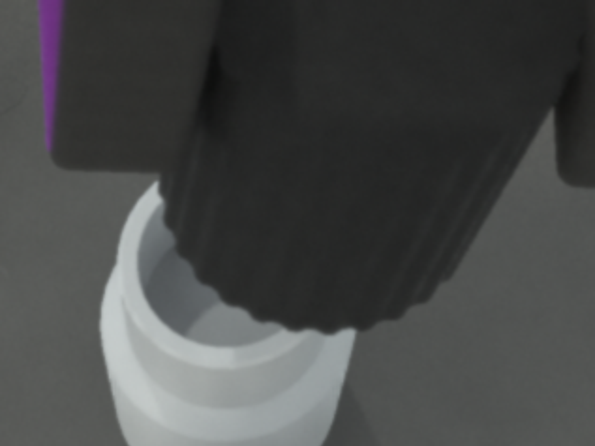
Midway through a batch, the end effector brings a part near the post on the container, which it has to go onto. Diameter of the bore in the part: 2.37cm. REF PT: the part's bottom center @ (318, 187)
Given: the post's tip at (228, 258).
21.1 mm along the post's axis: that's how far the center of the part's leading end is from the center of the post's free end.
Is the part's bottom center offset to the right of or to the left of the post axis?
right
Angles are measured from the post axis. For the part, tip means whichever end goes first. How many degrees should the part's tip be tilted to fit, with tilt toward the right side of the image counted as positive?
8°
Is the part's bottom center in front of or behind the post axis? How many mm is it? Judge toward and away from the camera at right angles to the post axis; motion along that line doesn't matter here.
in front, 1.4 mm
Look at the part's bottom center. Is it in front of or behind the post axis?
in front
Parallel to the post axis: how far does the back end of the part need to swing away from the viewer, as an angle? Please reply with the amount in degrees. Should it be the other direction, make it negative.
-8
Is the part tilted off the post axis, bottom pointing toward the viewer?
yes
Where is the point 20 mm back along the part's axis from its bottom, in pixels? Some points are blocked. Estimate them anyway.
(374, 41)
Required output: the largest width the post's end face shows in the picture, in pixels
218 px
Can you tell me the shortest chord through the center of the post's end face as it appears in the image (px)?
205 px
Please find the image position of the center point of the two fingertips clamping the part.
(367, 72)
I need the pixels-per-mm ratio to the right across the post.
10.1
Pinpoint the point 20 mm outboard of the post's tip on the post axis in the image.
(230, 174)
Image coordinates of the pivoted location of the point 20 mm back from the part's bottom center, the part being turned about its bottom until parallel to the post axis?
(335, 74)
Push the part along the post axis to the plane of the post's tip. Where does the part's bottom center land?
(304, 275)
